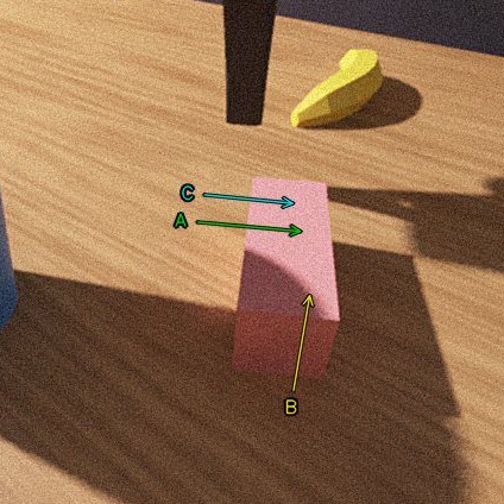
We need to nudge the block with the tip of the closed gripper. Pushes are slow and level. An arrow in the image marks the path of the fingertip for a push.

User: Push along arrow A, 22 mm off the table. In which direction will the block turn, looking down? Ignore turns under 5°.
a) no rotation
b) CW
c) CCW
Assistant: b
